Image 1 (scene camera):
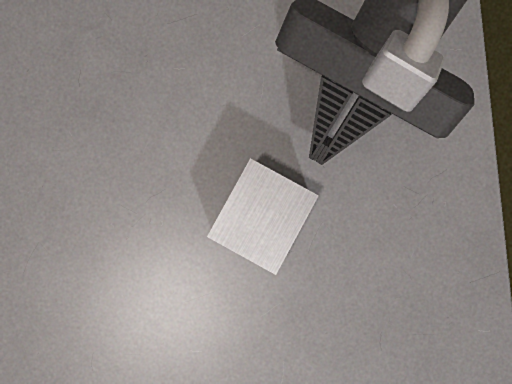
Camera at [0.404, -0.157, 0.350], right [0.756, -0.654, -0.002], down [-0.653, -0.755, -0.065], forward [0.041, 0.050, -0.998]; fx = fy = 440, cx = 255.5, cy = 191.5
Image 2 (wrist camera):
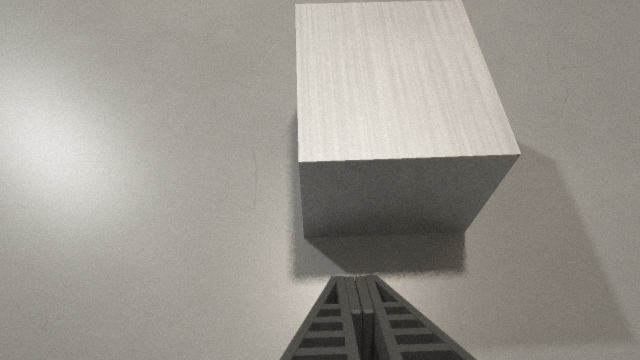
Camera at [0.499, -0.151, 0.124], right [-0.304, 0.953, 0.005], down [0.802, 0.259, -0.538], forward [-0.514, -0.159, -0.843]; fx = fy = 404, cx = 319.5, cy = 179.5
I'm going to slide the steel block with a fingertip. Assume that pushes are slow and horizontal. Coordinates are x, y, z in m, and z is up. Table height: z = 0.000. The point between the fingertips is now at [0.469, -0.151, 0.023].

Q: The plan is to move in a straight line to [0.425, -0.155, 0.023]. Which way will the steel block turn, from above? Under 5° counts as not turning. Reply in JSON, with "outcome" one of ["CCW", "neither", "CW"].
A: {"outcome": "neither"}

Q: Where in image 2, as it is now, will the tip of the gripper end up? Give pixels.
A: [378, 160]

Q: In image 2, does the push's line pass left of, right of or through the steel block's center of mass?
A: Through it

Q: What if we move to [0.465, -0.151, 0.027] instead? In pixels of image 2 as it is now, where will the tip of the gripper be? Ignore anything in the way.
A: [360, 278]

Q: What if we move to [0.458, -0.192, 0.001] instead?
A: [235, 247]
